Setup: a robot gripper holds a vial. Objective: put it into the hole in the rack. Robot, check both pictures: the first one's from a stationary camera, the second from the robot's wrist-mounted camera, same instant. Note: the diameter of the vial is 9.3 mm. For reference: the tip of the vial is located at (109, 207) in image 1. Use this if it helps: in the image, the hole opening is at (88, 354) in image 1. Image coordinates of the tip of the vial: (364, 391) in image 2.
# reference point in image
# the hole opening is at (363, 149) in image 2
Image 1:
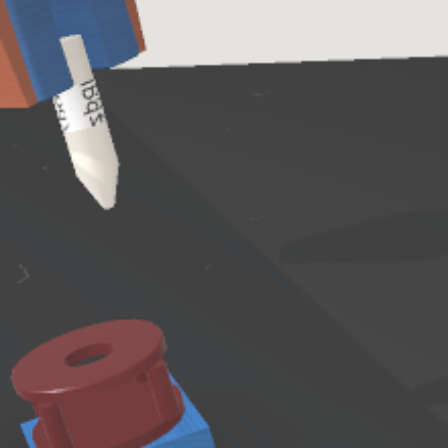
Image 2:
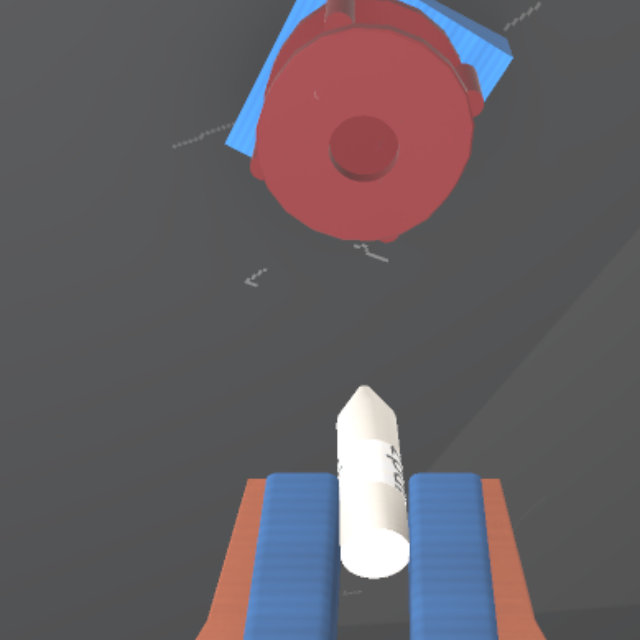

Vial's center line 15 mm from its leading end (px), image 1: (88, 139)
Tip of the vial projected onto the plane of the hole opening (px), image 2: (365, 270)
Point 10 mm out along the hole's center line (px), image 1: (76, 315)
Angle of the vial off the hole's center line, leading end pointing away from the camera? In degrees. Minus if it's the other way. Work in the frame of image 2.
+2
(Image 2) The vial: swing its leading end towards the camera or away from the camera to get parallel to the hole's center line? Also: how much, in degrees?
2° towards
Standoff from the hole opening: 37.4 mm
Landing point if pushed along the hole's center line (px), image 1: (158, 363)
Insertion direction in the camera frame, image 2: [-0.02, -0.63, 0.78]
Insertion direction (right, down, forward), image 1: [0.26, 0.87, 0.41]
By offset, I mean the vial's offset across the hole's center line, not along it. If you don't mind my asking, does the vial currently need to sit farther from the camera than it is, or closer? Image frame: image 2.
closer
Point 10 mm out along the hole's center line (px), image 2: (363, 174)
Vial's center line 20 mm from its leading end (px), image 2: (370, 473)
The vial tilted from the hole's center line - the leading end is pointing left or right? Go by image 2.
Left
